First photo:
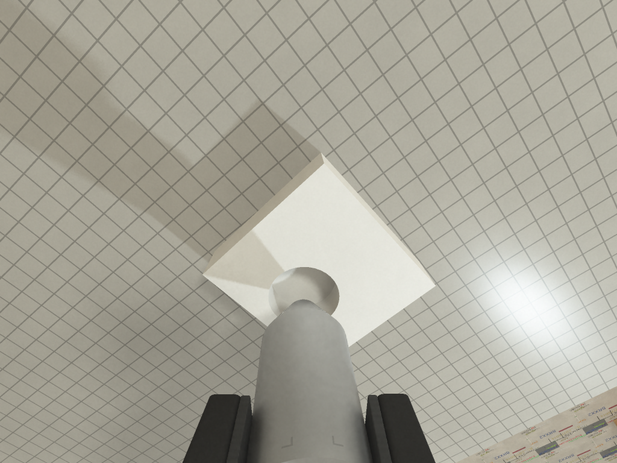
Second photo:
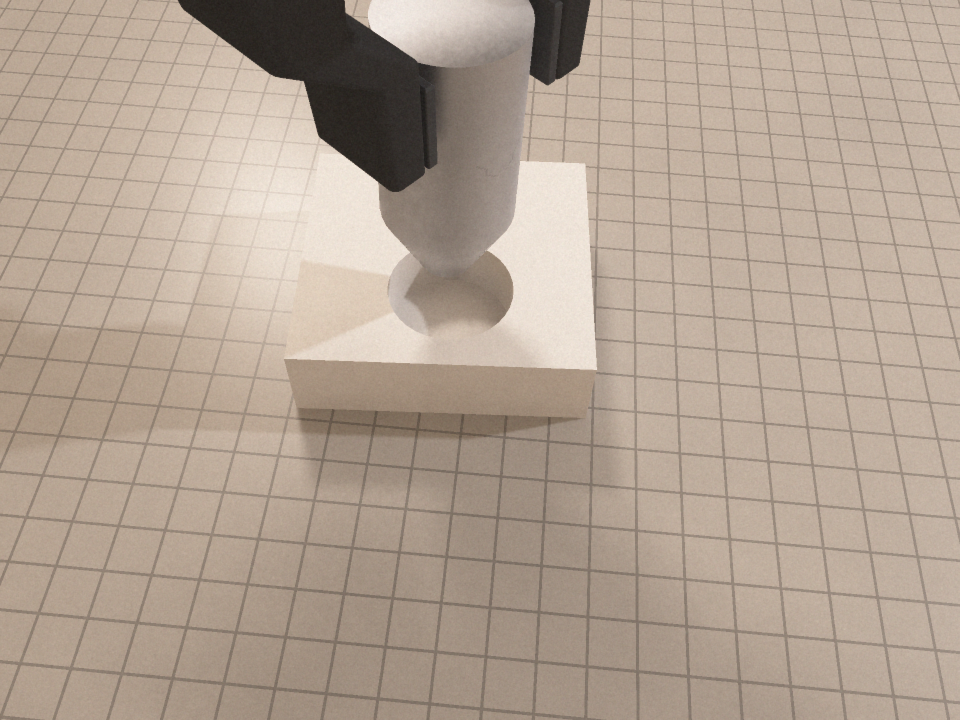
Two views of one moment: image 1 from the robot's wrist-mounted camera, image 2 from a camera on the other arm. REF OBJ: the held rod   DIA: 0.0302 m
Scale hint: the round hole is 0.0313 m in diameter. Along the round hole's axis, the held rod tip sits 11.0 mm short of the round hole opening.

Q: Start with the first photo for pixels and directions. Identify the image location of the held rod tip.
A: [303, 311]
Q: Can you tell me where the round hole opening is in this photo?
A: [303, 297]
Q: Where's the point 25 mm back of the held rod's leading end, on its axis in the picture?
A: [305, 358]
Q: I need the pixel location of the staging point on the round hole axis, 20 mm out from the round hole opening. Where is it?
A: [304, 328]
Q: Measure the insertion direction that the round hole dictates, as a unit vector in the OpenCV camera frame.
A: [-0.03, -0.40, 0.92]
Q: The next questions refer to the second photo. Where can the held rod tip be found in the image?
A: [446, 257]
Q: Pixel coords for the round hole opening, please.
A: [450, 288]
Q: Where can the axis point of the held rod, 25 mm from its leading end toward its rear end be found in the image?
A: [448, 180]
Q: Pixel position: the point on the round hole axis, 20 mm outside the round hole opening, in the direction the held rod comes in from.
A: [450, 233]
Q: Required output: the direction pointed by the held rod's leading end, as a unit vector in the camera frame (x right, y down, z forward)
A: [-0.04, 0.58, 0.81]
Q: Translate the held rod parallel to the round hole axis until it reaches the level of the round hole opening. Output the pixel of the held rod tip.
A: [446, 287]
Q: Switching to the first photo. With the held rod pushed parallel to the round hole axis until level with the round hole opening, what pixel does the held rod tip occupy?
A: [302, 295]
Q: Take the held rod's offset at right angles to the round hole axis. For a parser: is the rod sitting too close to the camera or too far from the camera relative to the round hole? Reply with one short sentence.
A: It is too close to the camera.
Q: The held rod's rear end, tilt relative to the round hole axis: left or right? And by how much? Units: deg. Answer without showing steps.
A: right, 1.4 deg
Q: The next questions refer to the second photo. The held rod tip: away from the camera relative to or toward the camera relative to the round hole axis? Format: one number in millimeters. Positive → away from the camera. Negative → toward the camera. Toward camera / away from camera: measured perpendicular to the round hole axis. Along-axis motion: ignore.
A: 0
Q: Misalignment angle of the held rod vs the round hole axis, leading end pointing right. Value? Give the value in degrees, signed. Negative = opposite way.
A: -1.0
